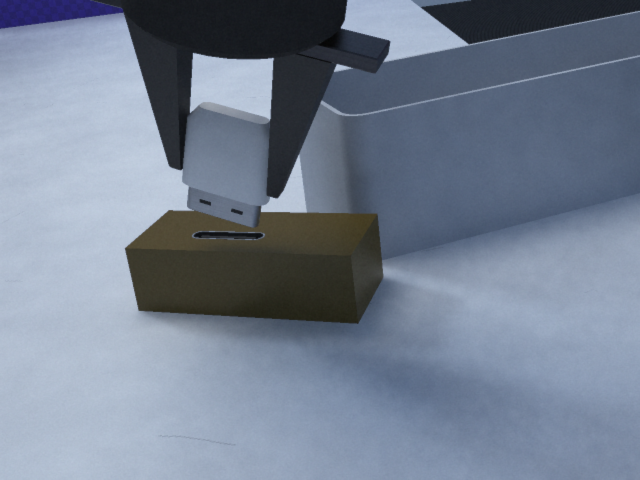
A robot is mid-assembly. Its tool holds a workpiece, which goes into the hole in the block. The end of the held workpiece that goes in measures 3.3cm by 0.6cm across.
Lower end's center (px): x=222, y=215
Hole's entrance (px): x=227, y=235
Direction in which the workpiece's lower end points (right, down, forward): [-0.15, 0.85, 0.50]
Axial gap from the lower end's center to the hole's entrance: 14.8 mm
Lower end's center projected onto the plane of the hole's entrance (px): x=227, y=246
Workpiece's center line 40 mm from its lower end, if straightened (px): x=207, y=125
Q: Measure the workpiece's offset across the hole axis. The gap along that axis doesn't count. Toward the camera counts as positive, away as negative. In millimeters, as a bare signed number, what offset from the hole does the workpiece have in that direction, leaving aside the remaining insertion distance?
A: 12.5
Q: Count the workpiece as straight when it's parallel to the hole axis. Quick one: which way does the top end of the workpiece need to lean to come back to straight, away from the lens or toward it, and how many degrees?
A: Away from the lens, 9°
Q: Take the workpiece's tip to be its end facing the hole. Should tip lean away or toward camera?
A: toward
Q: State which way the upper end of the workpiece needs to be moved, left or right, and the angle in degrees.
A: Left, 14 degrees
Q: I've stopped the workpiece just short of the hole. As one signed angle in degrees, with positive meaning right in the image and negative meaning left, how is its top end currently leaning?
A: 14°
